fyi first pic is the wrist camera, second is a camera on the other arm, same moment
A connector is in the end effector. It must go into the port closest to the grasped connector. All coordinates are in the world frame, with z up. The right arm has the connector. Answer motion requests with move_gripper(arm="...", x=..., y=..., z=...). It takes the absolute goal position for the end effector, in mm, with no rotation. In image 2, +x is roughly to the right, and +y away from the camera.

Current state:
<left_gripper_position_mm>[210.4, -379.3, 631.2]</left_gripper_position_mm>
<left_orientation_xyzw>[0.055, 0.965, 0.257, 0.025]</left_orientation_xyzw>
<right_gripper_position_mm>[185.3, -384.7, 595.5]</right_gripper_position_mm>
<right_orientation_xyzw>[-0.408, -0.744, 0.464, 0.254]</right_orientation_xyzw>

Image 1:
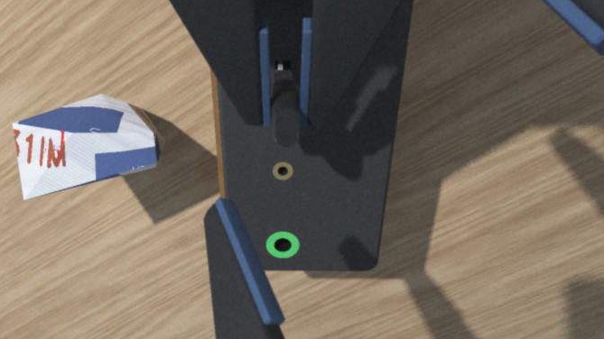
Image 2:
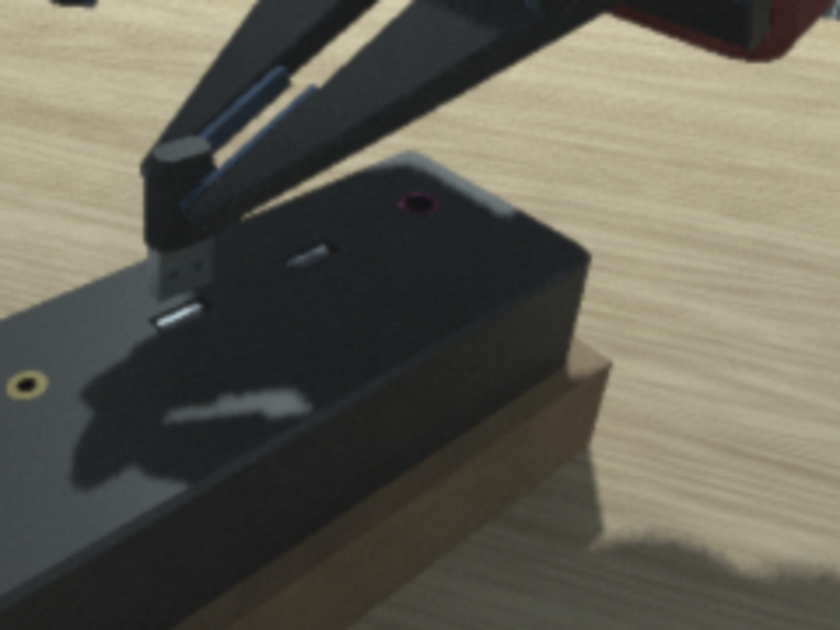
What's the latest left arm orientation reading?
[0.055, 0.965, 0.257, 0.025]
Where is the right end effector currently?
[185.3, -384.7, 595.5]
